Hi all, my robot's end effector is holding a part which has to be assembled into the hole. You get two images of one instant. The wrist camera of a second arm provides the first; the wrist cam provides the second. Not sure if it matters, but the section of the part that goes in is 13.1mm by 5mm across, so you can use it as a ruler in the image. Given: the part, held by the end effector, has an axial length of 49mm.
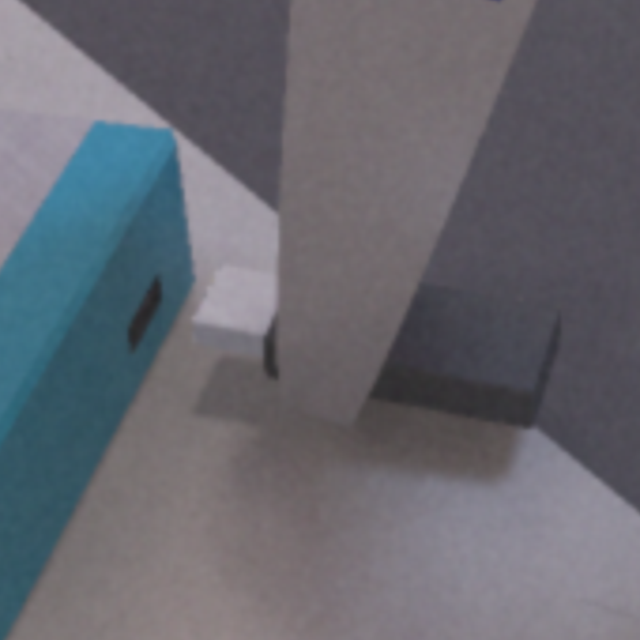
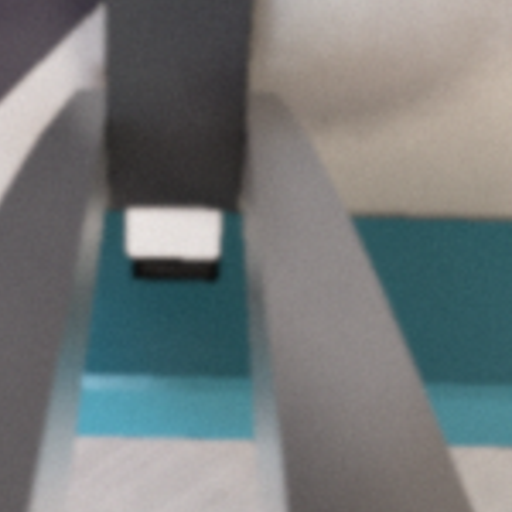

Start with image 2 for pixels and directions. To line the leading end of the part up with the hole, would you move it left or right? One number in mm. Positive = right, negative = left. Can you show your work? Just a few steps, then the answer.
Tip at [173, 243], hole at [175, 265]
Gap along the axis ≈ 9.9 mm
Pushed straight in, it lands at [173, 284]
Its miss has a component of 2.5 px left
Scale that way ≈ 6.52 px/mm
Offset = 2.5 / 6.52 = 0.4 mm
=> 0.4

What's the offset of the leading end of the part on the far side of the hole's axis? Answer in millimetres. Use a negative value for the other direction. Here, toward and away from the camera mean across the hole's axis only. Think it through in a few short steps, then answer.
Image 2: tip at [173, 243], hole at [175, 265]
Image 1: tip at [208, 304], hole at [145, 313]
Let g be the gap along the axis, d the offset away from image 2's camera, and s the offset to the right in image 2
s ≈ -0.4 mm
In image 2 it looks 2.9 mm out along the axis: 0.56 g + 0.83 d = 2.9
In image 1 it looks 8.7 mm out along the axis: 0.94 g + 0.23 d - 0.25 s = 8.7
Solving: g = 9.9 mm, d = -3.2 mm
=> -3.2

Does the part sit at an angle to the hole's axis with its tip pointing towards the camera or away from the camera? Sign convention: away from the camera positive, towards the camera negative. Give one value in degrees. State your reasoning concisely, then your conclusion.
If it were straight, the part would be seen about 35° from end-on
It's seen about 39° from end-on
Its rear end leans 39 - 35 = 4° away from the camera, so its tip points towards the camera
=> -4
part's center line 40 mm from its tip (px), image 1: [482, 355]
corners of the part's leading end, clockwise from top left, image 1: [221, 262], [223, 288], [194, 346], [192, 319]
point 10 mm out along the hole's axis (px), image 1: [210, 323]
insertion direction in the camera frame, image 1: [-0.93, -0.09, 0.35]
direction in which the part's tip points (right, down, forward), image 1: [-0.94, -0.14, 0.32]
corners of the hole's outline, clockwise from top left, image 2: [133, 247], [219, 250], [219, 282], [130, 280]
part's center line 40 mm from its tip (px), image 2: [178, 29]
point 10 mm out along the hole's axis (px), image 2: [176, 223]
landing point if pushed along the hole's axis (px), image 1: [143, 294]

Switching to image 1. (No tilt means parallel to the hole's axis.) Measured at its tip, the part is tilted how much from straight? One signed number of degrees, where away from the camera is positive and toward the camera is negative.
-2°

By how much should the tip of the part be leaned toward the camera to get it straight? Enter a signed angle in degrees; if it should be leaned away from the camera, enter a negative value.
-2°

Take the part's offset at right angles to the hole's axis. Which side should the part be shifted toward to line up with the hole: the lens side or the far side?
the far side

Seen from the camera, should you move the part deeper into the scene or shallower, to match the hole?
Deeper
